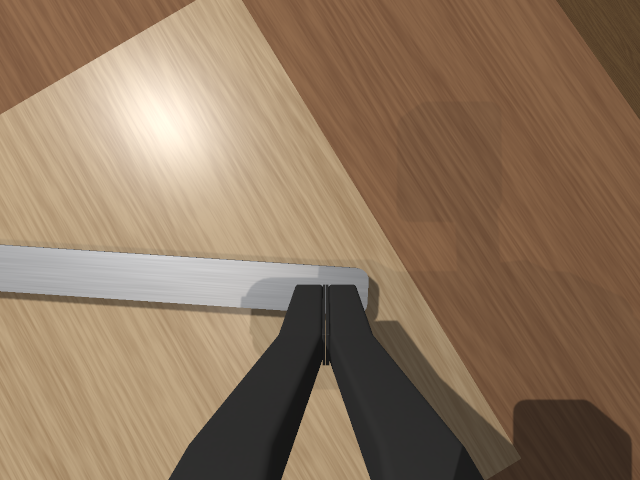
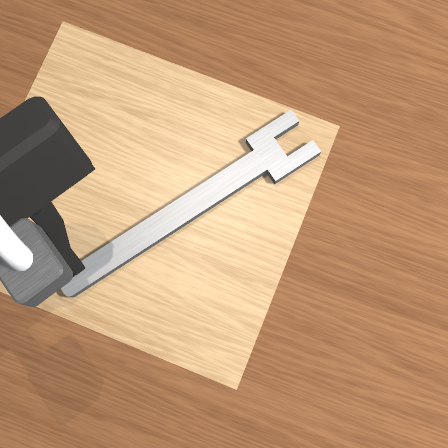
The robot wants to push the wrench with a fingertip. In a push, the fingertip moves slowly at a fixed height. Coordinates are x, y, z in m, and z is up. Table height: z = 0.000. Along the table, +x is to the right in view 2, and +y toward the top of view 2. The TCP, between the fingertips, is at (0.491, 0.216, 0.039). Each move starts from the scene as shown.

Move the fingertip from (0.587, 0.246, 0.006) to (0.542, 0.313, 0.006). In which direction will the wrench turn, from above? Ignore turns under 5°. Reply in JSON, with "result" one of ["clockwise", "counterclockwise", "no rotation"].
{"result": "clockwise"}

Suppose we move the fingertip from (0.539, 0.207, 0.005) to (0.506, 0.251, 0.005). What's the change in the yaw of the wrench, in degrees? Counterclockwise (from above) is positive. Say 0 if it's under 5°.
-16

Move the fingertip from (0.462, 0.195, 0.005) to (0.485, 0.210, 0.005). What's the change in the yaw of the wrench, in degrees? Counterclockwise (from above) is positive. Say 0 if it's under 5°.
0

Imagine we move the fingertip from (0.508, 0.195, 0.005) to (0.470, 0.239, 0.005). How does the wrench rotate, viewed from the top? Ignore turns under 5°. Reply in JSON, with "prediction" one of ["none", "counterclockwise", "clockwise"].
{"prediction": "clockwise"}
